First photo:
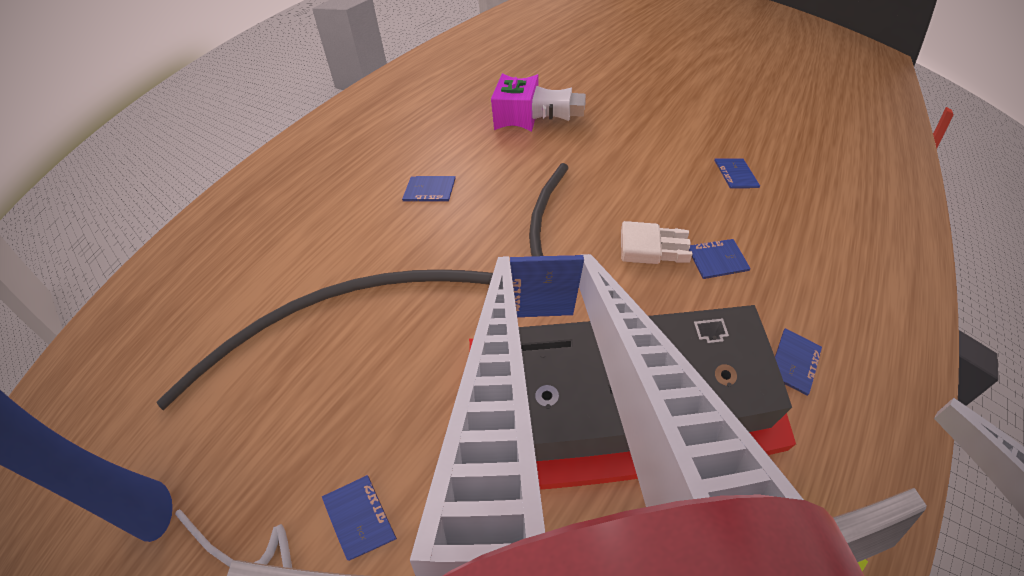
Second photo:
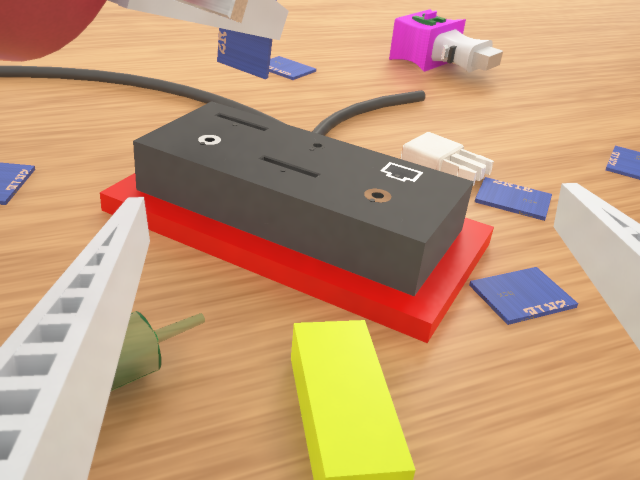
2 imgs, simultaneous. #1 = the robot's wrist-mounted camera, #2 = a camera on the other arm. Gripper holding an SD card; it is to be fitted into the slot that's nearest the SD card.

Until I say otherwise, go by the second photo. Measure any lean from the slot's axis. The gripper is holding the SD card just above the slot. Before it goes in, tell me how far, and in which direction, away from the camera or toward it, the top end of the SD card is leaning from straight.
3 degrees, toward the camera

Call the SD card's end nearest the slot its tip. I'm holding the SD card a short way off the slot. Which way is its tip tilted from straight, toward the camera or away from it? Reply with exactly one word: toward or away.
away

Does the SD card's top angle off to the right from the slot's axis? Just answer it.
Yes

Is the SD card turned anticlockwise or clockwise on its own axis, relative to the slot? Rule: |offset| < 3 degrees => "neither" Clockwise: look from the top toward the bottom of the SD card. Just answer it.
neither

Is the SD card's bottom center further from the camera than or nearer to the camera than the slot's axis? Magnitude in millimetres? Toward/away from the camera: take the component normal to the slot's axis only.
Nearer, 0.1 mm
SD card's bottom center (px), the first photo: (541, 314)
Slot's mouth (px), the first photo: (541, 345)
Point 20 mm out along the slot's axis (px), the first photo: (541, 318)
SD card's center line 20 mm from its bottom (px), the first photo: (544, 281)
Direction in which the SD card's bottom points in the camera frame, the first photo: [-0.01, 0.61, 0.79]
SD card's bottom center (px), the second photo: (242, 70)
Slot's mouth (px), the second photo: (241, 121)
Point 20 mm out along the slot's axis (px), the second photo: (242, 76)
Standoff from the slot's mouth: 22.9 mm
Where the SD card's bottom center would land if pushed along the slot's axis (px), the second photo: (240, 121)
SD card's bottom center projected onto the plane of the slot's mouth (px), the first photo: (541, 346)
